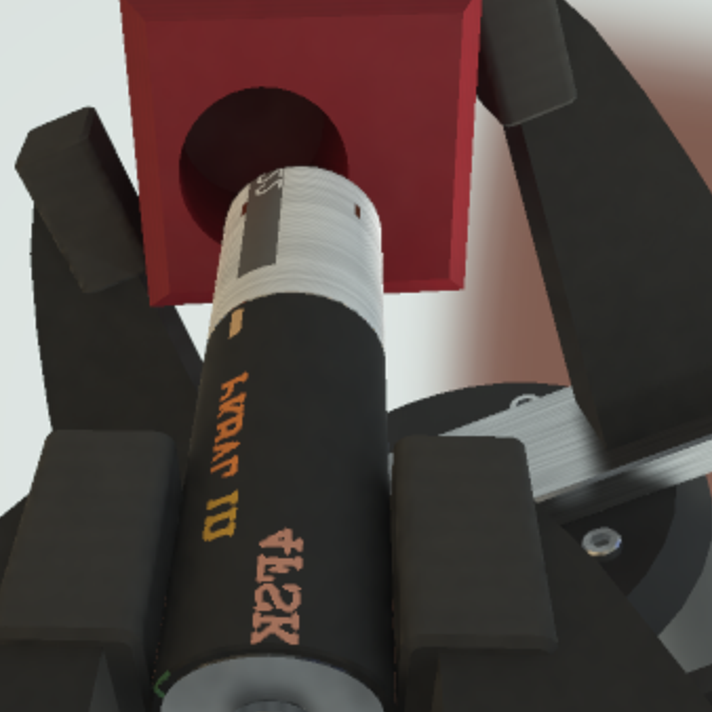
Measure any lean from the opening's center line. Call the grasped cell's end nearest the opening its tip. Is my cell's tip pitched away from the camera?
No.

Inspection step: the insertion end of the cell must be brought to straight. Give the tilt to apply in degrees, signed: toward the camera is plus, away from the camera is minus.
-13°

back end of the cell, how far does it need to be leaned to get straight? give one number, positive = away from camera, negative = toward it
-13°

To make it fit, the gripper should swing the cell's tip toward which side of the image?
Left

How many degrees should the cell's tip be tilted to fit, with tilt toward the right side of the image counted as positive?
-11°

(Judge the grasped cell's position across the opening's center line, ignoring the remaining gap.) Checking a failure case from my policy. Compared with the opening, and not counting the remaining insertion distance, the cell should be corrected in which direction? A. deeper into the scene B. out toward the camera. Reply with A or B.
B

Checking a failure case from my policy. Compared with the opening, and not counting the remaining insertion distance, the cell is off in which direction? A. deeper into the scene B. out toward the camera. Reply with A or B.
A

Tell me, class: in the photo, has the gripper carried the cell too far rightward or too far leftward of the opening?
It has carried it too far rightward.
